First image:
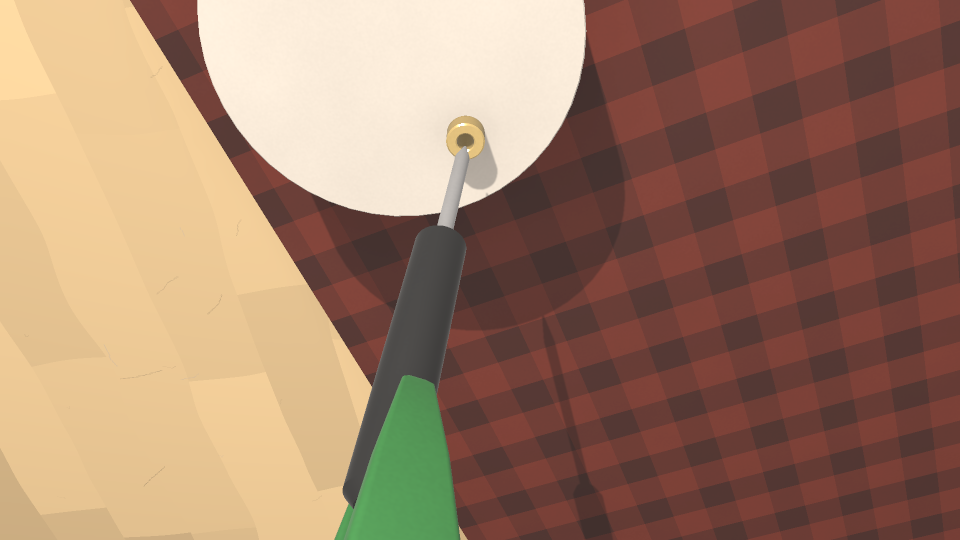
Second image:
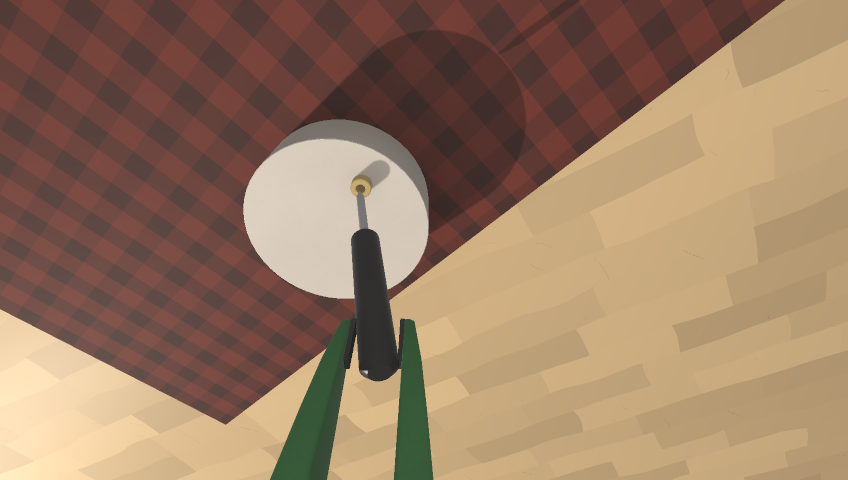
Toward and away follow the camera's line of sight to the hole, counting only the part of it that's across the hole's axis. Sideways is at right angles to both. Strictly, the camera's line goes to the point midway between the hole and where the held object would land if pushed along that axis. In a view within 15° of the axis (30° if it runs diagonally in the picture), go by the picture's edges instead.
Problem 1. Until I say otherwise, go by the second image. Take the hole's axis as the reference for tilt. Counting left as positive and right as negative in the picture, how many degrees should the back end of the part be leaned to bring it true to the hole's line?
11°

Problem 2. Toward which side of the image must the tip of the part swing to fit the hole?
Right

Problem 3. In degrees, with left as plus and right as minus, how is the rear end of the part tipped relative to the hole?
-11°
